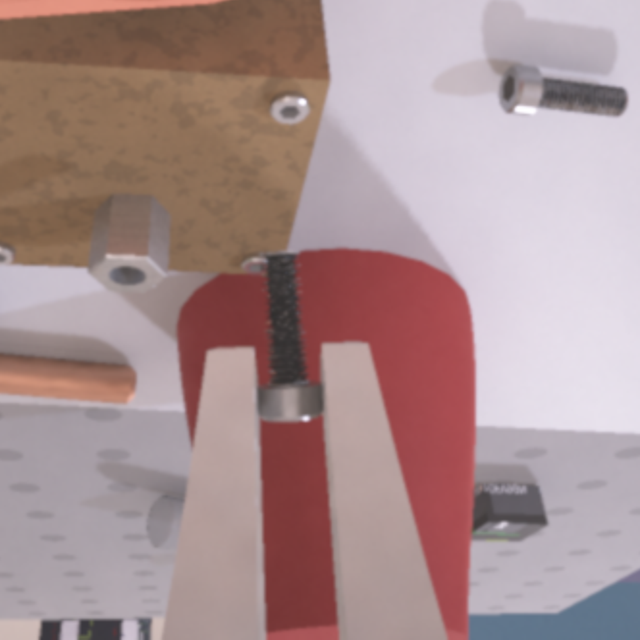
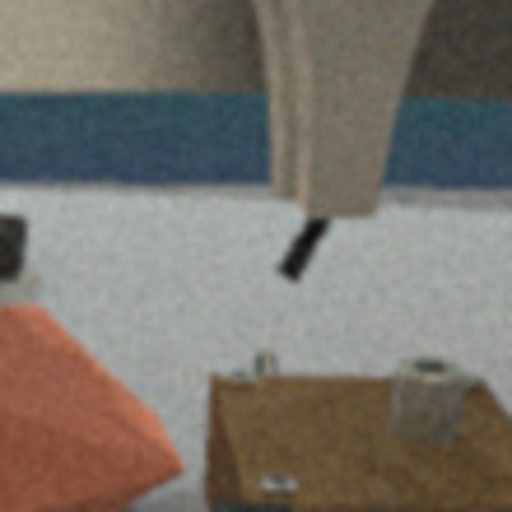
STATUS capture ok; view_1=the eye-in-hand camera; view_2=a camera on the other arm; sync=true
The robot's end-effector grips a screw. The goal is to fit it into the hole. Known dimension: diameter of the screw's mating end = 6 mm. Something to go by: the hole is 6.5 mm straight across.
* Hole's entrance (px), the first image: (127, 276)
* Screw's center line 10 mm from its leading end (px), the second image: (312, 232)
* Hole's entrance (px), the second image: (430, 367)
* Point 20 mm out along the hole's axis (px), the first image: (117, 386)
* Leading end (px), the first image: (279, 251)
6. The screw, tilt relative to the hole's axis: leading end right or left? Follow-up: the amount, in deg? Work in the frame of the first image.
Left, 5°
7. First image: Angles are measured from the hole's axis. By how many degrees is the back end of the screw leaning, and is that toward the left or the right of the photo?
5°, toward the right.
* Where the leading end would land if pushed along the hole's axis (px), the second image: (282, 324)
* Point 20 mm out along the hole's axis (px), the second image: (441, 262)
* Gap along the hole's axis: 9.4 mm
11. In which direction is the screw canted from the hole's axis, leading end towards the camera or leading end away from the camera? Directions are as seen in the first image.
Towards
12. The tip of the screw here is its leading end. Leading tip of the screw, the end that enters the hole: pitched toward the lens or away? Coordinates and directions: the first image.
Toward the lens
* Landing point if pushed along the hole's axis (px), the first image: (277, 198)
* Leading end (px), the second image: (285, 277)
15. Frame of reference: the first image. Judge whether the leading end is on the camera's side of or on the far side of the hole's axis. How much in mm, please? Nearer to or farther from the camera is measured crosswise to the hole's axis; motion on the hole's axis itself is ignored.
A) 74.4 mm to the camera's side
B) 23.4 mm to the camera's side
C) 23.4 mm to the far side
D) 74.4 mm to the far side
B
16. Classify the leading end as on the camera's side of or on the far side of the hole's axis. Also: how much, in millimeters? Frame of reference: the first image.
Camera's side, 23.4 mm
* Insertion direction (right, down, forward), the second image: [-0.03, 0.94, 0.35]
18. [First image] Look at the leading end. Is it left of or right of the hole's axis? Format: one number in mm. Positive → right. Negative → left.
23.6
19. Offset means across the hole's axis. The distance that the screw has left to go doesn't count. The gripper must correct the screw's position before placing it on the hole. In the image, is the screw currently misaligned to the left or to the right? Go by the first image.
To the right
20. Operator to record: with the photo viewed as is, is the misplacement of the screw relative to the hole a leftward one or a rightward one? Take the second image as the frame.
Leftward
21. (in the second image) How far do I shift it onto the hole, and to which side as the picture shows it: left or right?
28.6 mm to the right
